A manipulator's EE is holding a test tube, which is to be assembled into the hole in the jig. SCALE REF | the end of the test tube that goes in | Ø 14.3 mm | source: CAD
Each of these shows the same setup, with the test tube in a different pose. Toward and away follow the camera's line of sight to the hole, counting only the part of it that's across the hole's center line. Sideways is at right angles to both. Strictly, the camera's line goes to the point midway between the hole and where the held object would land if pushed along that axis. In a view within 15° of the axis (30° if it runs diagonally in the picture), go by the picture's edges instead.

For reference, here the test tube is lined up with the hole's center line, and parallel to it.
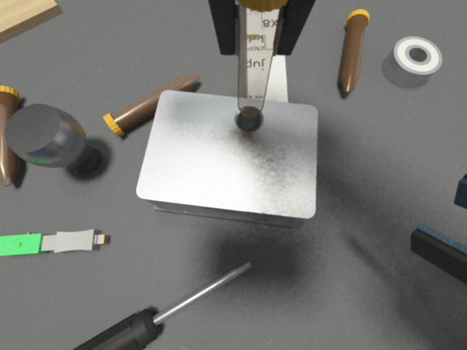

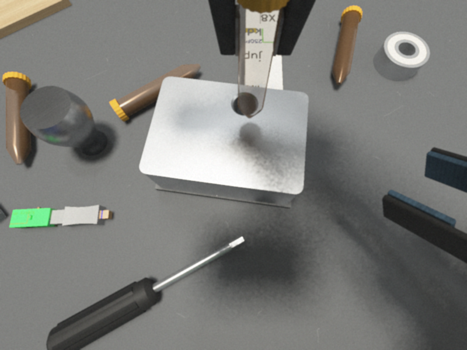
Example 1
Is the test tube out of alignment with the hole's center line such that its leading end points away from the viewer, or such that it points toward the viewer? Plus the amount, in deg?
away, 1°

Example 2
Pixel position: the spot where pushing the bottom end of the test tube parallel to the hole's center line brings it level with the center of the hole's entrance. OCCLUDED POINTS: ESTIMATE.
[248, 124]

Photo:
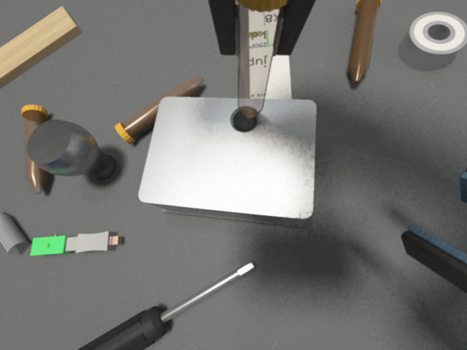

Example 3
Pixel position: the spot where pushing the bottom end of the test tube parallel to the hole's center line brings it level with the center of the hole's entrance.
[249, 117]

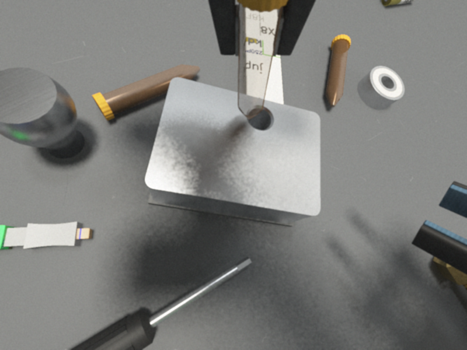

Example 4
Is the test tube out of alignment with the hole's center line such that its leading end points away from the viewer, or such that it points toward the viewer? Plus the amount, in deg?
away, 7°

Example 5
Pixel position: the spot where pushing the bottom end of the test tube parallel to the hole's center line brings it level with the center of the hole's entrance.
[247, 119]

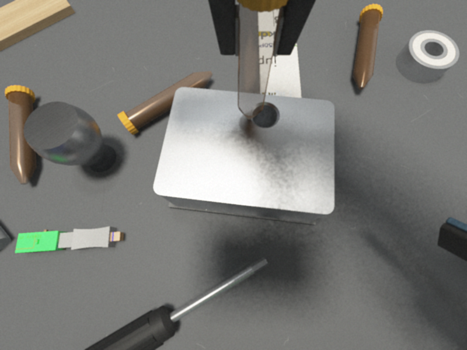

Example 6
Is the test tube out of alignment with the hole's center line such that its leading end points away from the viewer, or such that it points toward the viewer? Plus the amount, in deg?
0°

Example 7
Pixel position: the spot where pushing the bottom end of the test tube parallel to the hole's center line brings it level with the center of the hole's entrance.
[249, 117]

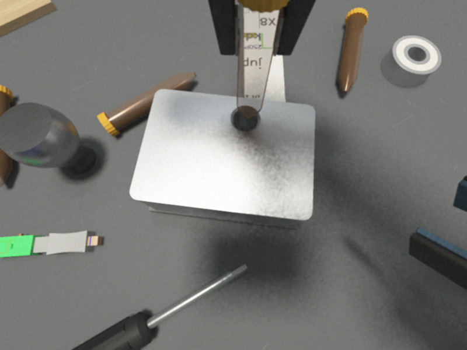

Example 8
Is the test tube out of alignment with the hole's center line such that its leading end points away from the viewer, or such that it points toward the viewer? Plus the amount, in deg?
0°

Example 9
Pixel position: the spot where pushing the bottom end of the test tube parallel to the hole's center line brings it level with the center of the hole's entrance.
[248, 116]

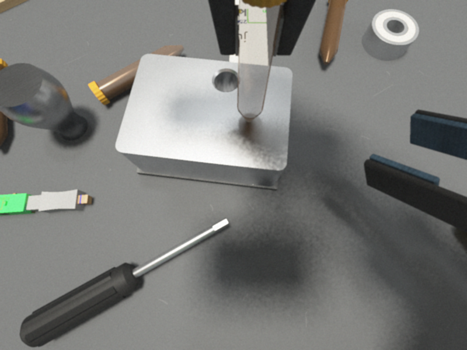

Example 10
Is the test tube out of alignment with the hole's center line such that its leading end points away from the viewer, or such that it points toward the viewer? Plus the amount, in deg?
toward, 2°

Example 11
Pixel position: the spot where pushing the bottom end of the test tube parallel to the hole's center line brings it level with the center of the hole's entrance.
[248, 119]
